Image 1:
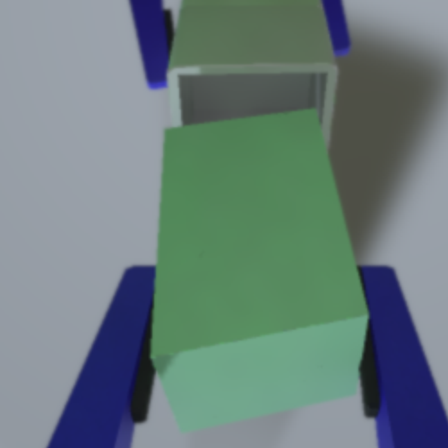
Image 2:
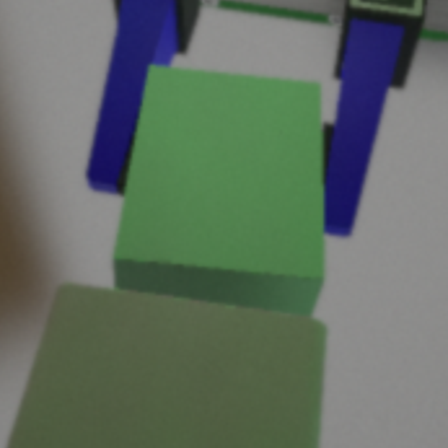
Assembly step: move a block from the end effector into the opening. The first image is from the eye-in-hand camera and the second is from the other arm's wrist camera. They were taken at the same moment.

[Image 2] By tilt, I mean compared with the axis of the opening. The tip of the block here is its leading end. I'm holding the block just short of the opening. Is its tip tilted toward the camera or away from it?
Toward the camera.
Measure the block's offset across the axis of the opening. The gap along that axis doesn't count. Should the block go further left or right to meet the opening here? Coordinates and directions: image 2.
left
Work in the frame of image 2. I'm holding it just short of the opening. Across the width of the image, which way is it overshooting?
To the right.
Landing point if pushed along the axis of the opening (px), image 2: (204, 363)
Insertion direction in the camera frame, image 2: [-0.15, 0.77, -0.62]
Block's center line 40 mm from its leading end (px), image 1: (265, 361)
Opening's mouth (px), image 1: (253, 126)
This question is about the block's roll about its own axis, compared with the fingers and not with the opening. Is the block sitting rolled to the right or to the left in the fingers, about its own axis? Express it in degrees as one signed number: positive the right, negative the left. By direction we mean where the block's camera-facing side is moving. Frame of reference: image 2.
4
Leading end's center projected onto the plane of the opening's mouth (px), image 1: (246, 139)
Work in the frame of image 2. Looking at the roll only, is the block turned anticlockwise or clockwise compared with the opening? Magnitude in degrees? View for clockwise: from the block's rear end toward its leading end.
Anticlockwise, 4°
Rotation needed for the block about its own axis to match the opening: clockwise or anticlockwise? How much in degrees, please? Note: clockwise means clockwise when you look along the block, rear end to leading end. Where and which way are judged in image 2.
Clockwise, 4°
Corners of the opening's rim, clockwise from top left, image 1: (177, 74), (327, 72), (316, 170), (185, 176)
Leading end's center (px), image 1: (246, 165)
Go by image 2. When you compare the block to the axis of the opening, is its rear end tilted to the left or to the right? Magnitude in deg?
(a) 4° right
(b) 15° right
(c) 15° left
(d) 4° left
d
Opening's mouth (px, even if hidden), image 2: (193, 352)
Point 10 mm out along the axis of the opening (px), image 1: (253, 159)
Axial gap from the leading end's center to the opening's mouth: 7.9 mm
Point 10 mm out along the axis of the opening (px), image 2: (203, 294)
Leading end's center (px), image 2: (211, 318)
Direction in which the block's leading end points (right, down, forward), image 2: [-0.07, 0.74, -0.66]
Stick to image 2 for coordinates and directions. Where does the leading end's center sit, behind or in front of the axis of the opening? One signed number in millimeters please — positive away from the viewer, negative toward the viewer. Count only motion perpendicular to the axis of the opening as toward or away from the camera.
4.0
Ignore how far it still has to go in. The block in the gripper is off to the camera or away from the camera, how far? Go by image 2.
Away from the camera, 4.0 mm.
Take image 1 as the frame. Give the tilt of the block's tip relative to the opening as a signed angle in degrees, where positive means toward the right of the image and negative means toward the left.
-5°
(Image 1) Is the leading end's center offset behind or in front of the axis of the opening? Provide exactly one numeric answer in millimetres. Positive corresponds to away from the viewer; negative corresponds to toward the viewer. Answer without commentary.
4.2
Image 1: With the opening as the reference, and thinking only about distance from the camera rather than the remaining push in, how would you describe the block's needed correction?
Closer to the camera
